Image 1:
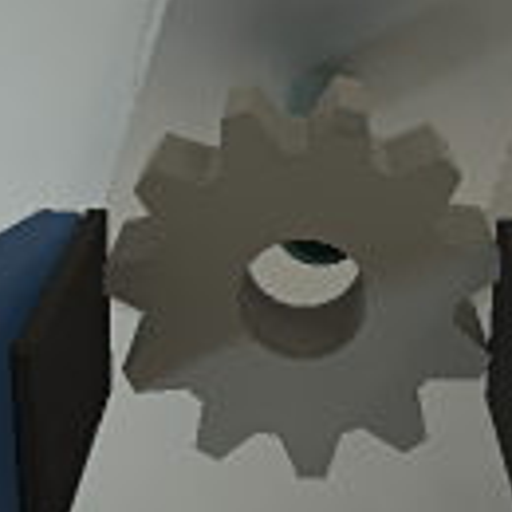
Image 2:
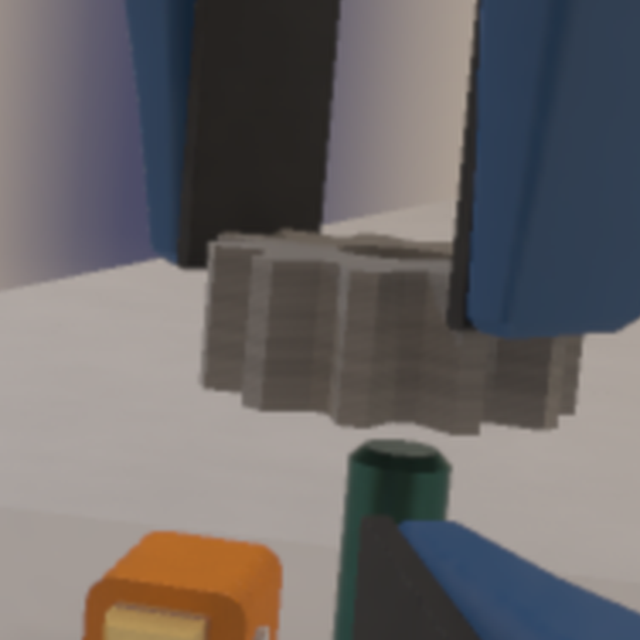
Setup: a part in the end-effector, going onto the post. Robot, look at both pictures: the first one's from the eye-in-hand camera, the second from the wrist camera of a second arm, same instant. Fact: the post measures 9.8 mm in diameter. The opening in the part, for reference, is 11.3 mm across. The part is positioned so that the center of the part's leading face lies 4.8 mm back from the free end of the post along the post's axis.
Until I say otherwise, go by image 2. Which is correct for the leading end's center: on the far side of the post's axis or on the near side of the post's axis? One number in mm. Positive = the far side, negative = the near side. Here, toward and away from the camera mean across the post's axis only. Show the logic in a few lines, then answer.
Image 2: leading end at [383, 394], post at [401, 447]
Image 1: leading end at [304, 251], post at [320, 224]
Let g be the gap along the axis, d the offset away from image 2's camera, and s the offset to the right in image 2
s ≈ -2.1 mm
In image 2 it looks 4.7 mm out along the axis: 0.98 g + 0.2 d = 4.7
In image 1 it looks 2.6 mm out along the axis: 0.3 g - 0.71 d - 0.64 s = 2.6
Solving: g = 4.7 mm, d = 0.2 mm
Answer: +0.2
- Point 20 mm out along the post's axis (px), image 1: [322, 293]
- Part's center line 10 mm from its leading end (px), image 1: [303, 286]
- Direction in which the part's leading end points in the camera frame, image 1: [-0.03, -0.19, 0.98]
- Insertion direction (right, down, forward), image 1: [-0.03, -0.19, 0.98]
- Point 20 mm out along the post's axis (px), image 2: [420, 237]
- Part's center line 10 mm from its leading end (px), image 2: [392, 290]
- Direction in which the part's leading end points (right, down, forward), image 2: [-0.06, 0.99, 0.15]
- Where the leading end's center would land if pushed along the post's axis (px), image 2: [378, 444]
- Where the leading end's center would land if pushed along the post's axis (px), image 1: [304, 236]
